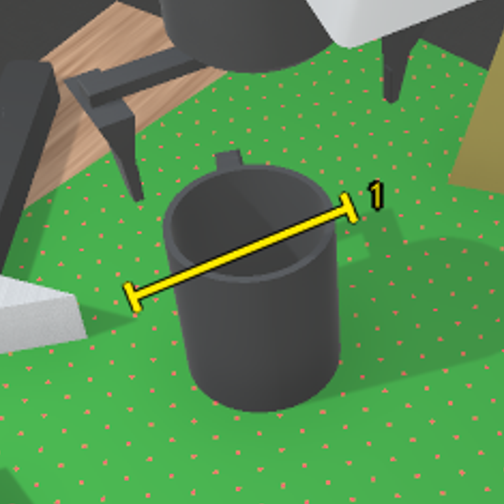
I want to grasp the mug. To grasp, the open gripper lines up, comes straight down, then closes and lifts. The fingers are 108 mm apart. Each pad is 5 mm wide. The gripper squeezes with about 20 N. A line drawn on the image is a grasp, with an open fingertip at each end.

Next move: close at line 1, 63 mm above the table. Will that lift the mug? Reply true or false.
true
